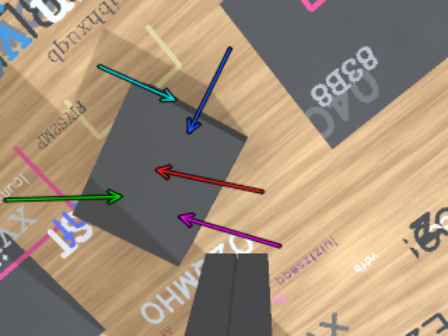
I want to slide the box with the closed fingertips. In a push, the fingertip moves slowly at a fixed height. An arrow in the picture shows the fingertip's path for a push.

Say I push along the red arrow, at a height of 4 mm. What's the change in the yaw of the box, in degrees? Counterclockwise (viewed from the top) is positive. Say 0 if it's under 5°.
0
